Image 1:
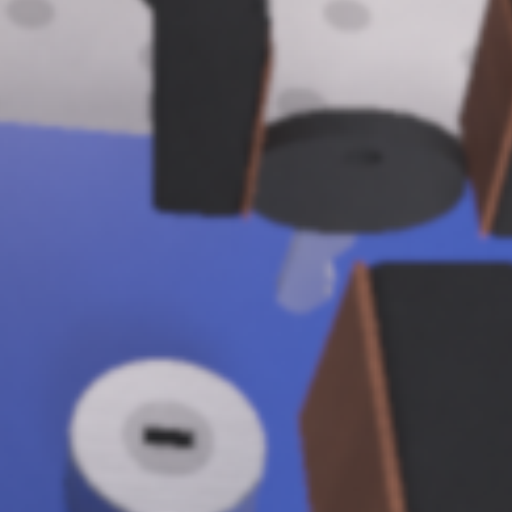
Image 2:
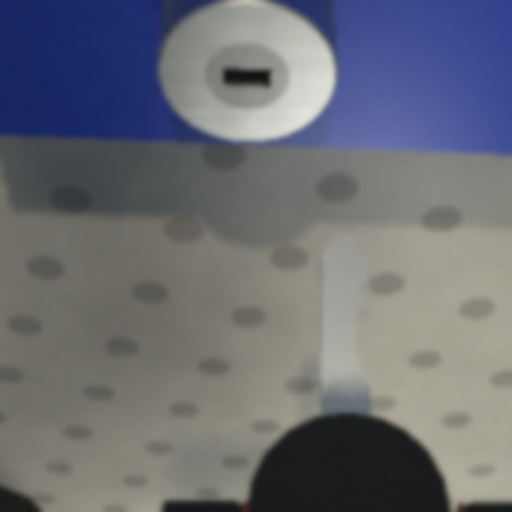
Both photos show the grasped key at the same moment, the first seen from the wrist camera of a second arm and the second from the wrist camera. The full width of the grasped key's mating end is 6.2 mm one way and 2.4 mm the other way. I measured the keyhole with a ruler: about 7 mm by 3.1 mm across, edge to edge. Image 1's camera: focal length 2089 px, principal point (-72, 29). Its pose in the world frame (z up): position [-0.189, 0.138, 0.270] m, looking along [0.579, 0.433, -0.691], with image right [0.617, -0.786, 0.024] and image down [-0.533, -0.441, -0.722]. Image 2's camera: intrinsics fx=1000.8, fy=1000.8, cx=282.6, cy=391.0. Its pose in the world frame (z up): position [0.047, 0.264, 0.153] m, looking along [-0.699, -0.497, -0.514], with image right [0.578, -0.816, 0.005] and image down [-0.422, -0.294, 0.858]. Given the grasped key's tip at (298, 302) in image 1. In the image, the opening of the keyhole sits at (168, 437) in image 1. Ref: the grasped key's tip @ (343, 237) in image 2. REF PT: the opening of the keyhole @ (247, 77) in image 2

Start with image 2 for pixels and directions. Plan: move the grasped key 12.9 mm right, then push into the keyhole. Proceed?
Not yet. That move goes the wrong way. Tilt the grasped key's rear end 16° closer to the camera, pivoting on its tip. Shift the grasped key 12.9 mm left. Then slide it straight in.
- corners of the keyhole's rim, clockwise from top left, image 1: (142, 425), (194, 430), (194, 450), (141, 444)
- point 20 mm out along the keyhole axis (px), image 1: (184, 344)
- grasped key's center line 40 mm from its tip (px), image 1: (357, 157)
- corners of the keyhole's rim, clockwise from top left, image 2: (223, 67), (271, 69), (270, 86), (223, 84)
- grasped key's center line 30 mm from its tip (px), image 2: (347, 465)
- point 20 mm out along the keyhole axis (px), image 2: (245, 180)
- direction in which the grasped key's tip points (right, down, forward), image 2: [0.00, -0.97, 0.25]
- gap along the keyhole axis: 29.7 mm
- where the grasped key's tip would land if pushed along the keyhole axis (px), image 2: (336, 77)
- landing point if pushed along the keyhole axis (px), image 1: (265, 444)
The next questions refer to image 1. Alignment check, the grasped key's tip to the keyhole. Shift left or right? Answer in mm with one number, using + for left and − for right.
12.6
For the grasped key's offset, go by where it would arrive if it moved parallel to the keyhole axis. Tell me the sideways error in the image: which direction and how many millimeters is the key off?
Right, 12.6 mm
